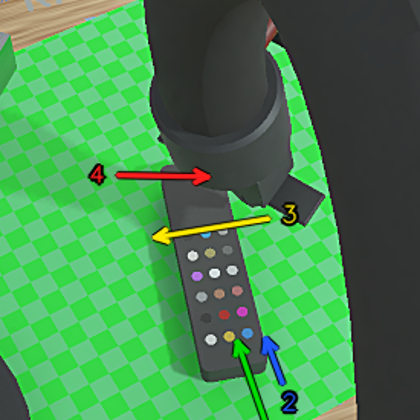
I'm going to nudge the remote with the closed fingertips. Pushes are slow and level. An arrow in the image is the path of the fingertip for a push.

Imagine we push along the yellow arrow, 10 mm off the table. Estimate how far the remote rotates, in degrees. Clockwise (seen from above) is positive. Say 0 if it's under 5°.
-40
